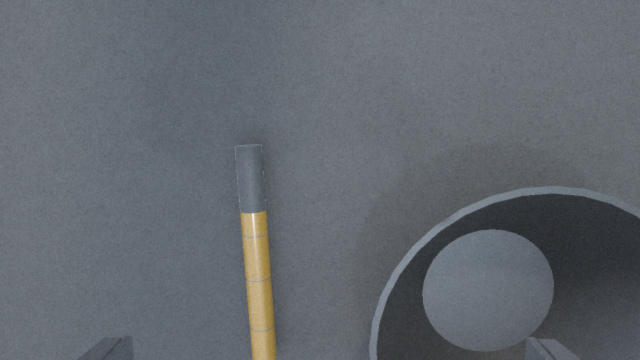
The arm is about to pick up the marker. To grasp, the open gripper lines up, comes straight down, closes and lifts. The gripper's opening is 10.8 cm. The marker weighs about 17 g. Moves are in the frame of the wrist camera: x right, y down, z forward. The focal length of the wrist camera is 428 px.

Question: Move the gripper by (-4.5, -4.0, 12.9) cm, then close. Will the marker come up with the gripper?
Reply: No.

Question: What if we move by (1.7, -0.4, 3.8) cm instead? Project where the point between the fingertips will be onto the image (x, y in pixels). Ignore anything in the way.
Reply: (373, 298)
